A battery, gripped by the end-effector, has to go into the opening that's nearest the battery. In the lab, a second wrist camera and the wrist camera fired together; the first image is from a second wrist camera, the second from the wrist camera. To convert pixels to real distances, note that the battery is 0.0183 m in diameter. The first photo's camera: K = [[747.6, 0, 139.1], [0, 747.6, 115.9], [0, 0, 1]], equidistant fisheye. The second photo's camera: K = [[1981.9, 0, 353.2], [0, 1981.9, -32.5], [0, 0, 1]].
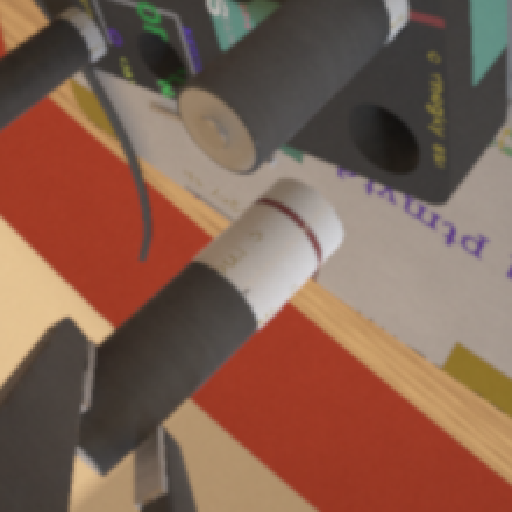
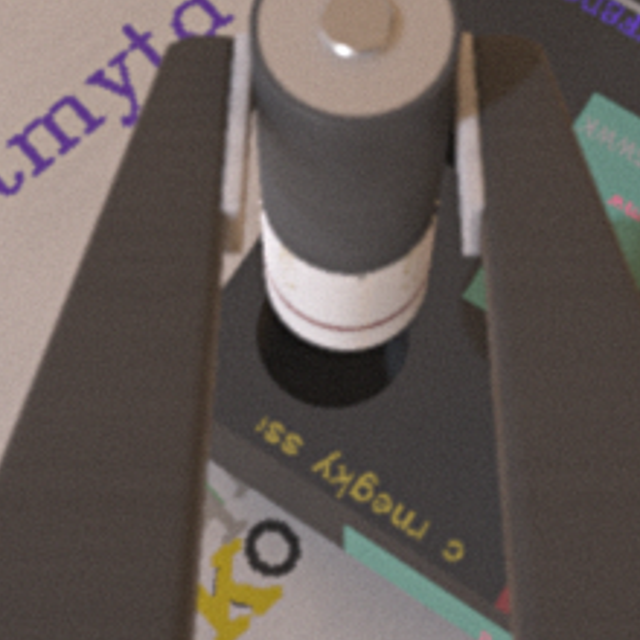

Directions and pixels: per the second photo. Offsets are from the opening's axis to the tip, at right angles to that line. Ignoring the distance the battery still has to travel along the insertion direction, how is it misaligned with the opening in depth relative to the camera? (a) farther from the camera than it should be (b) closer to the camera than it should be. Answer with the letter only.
b
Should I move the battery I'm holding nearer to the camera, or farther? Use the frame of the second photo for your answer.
I should move it farther.
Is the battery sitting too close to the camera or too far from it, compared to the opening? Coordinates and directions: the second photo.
Too close
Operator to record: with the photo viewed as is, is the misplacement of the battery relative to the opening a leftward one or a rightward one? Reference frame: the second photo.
Rightward
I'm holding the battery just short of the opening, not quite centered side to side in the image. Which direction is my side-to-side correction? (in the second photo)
Leftward.
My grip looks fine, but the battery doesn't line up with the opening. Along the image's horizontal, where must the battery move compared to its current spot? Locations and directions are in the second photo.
To the left of it.
